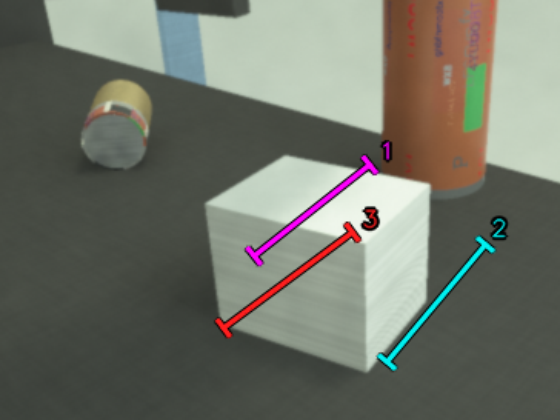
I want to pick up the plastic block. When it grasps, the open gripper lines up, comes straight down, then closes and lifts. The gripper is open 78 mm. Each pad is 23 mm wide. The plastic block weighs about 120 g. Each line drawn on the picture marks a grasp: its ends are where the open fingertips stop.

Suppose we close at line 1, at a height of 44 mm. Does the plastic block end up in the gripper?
Yes.
